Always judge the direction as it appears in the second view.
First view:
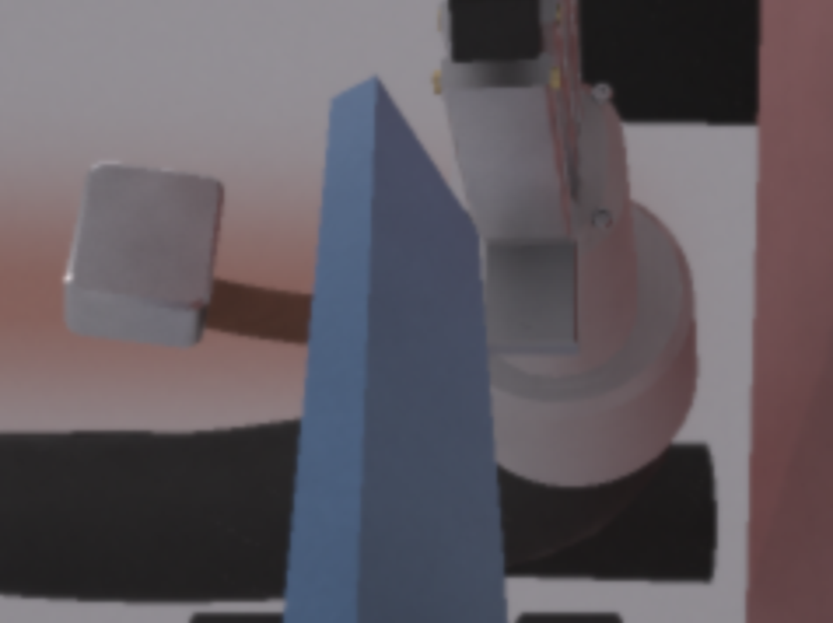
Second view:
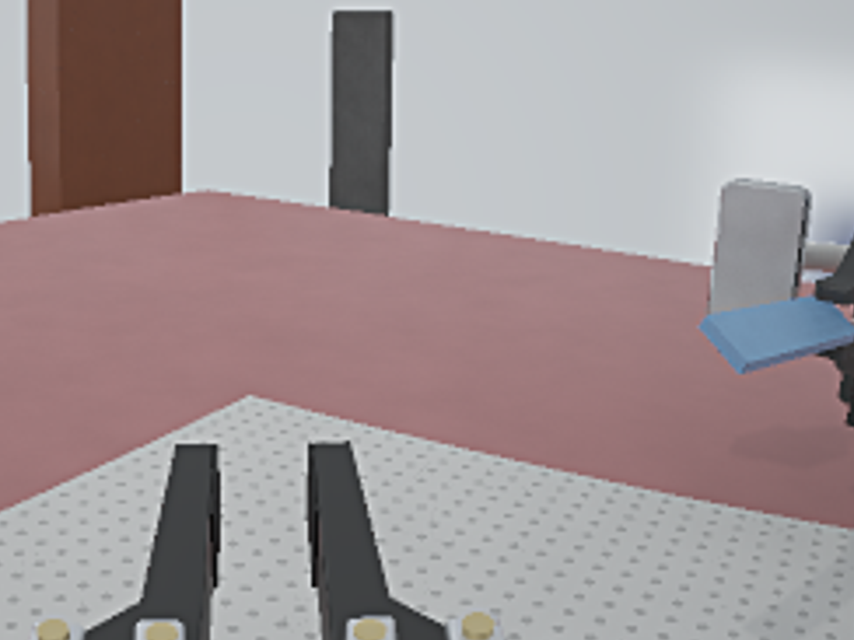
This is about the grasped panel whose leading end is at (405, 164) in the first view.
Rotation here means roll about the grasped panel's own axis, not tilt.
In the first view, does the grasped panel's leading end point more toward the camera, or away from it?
away
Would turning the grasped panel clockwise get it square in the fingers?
no
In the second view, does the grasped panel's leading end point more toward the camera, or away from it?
toward
